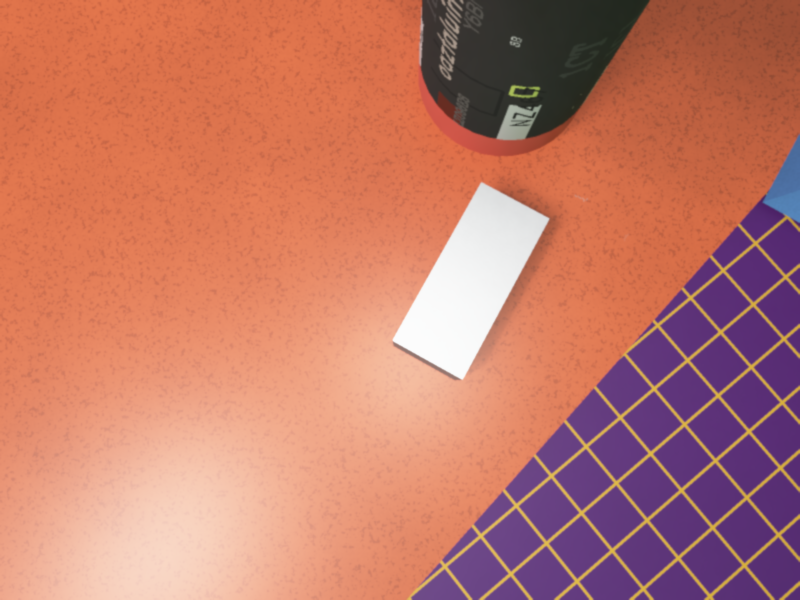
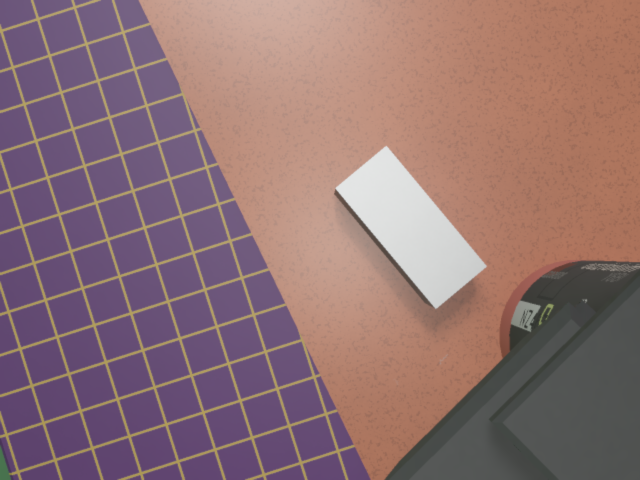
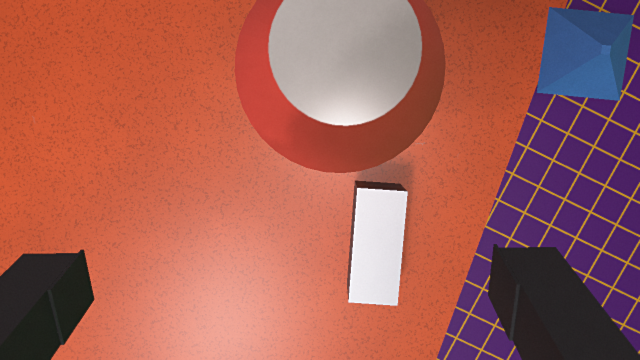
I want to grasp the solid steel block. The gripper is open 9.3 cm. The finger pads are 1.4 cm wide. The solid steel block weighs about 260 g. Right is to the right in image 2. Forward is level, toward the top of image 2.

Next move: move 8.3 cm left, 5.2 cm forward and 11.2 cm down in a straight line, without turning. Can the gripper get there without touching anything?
Yes
